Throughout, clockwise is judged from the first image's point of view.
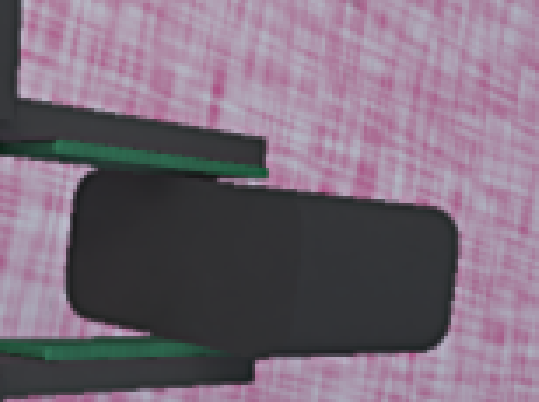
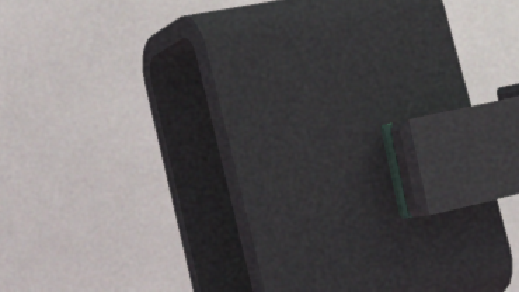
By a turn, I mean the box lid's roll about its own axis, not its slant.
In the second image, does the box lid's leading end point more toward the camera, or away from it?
Toward
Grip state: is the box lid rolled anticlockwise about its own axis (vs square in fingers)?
No
